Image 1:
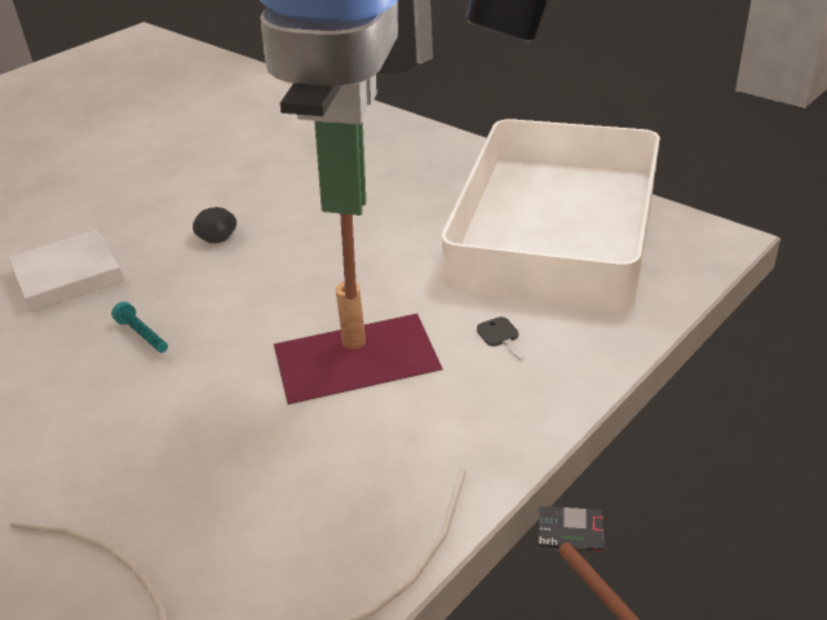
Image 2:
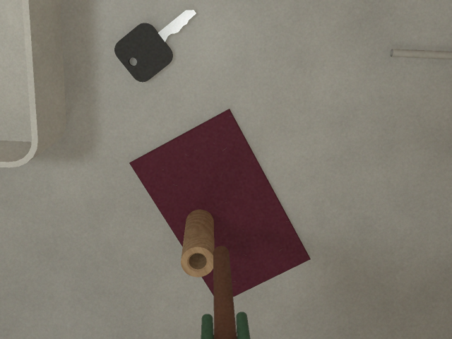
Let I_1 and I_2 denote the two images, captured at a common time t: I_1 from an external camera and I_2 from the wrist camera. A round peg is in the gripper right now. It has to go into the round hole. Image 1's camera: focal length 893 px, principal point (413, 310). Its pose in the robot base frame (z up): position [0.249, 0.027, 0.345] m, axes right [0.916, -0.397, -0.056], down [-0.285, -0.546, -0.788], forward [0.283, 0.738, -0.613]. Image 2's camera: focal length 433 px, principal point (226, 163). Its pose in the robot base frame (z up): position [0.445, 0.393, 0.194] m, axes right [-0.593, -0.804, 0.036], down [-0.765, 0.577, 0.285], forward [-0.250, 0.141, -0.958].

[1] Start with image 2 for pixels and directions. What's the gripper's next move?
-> Swing the round peg's rear end 3.1 degrees away from the camera, pivoting on its tip. Move the round peg 10 mm left and 6 mm away from the camera. Then push it straight in.
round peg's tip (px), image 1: (351, 296)
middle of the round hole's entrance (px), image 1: (347, 288)
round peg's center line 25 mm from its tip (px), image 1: (349, 262)
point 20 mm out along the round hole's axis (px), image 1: (344, 261)
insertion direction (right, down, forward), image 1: [0.06, 0.79, 0.61]
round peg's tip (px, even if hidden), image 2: (221, 252)
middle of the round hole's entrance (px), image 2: (197, 262)
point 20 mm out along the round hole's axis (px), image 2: (196, 287)
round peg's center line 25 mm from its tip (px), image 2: (222, 281)
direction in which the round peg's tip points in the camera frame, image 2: [-0.03, -0.23, 0.97]
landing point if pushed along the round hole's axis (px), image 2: (220, 250)
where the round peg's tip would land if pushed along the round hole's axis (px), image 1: (351, 299)
